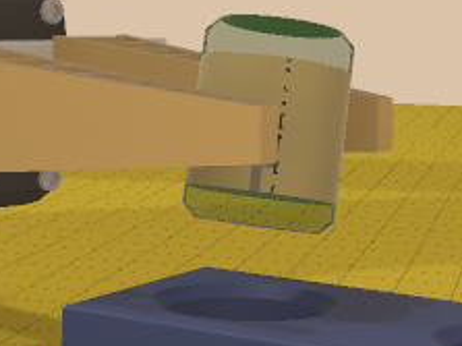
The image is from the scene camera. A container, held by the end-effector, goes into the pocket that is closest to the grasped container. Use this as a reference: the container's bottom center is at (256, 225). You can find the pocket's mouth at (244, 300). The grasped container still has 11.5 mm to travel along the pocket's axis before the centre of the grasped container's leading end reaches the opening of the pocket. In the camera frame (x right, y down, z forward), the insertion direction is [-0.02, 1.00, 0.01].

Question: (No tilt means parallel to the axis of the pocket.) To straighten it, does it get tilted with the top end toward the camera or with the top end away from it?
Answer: Top toward

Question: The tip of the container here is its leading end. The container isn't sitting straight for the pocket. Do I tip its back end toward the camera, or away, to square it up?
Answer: Toward

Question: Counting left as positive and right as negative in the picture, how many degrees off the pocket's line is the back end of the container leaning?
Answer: -6°

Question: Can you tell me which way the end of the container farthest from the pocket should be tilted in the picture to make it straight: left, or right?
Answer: Left
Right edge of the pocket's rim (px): (326, 303)
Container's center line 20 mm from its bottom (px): (272, 96)
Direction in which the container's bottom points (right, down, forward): [-0.14, 0.98, -0.15]
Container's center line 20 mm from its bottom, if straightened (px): (259, 95)
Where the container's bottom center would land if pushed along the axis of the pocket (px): (254, 300)
